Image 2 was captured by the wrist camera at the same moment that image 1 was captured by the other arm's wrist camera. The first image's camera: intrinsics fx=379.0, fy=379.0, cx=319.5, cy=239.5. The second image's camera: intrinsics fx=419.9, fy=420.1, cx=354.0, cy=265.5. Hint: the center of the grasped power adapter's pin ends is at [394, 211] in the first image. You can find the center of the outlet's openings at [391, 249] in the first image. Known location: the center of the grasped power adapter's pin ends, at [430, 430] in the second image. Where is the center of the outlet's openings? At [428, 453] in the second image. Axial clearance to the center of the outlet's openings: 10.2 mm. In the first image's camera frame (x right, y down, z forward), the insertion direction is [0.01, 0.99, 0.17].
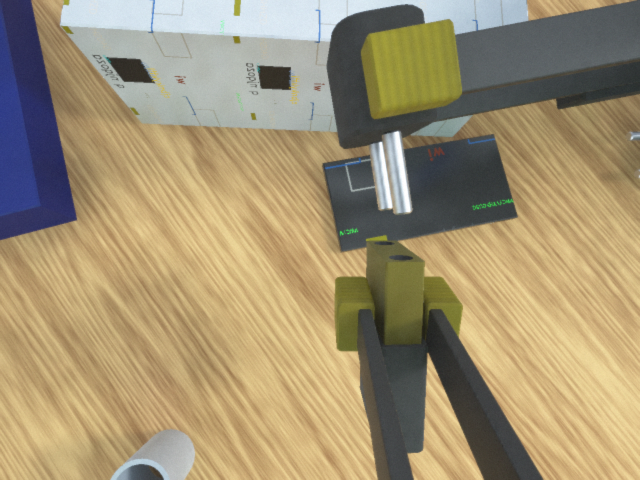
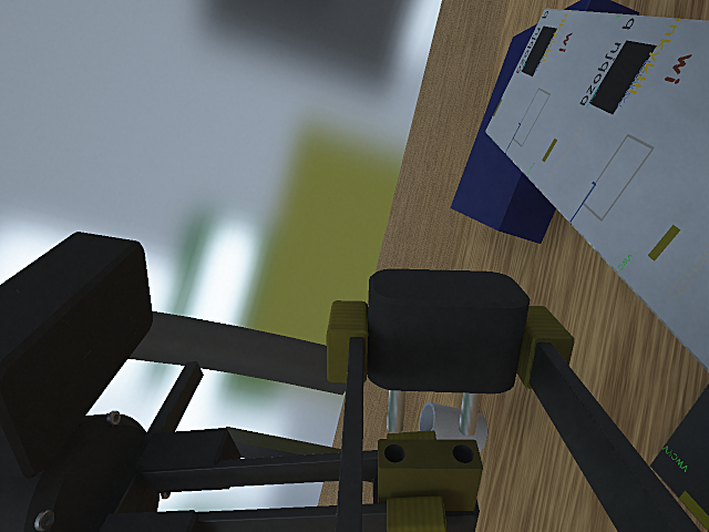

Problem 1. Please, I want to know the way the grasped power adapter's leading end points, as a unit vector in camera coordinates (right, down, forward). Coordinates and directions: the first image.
[0.18, 0.97, 0.14]

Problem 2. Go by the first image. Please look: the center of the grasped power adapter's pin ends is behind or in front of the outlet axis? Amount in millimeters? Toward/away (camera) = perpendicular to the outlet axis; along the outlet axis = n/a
in front, 0.1 mm

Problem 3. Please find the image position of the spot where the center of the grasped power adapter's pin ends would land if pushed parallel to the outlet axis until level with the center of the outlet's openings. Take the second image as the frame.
[428, 454]

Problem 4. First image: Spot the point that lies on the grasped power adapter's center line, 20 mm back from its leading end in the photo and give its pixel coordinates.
[382, 133]

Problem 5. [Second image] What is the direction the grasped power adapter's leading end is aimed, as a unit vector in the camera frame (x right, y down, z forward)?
[-0.02, 0.94, 0.35]

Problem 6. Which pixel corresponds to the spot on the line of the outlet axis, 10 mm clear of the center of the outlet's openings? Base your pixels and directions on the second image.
[431, 429]

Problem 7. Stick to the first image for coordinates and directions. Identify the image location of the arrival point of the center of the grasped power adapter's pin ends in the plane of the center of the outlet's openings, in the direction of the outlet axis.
[393, 249]

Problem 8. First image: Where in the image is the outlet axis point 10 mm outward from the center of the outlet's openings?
[392, 211]

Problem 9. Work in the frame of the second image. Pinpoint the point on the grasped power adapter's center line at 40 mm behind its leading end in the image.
[445, 292]

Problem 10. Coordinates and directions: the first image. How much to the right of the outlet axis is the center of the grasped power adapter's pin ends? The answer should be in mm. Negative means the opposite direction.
+0.3

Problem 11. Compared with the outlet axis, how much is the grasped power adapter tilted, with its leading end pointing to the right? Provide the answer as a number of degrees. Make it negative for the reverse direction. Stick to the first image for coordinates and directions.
+10
